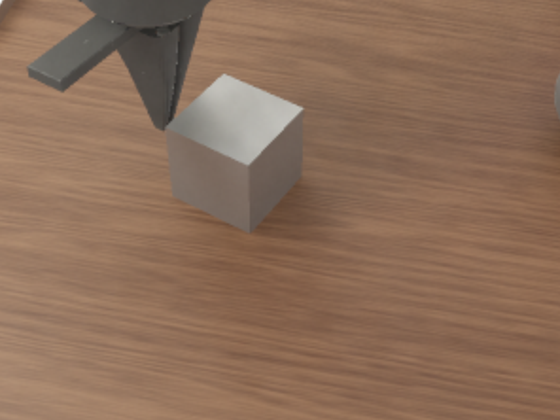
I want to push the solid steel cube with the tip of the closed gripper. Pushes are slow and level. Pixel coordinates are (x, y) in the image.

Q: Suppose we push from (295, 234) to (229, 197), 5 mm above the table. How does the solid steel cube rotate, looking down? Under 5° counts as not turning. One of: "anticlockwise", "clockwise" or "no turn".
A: clockwise
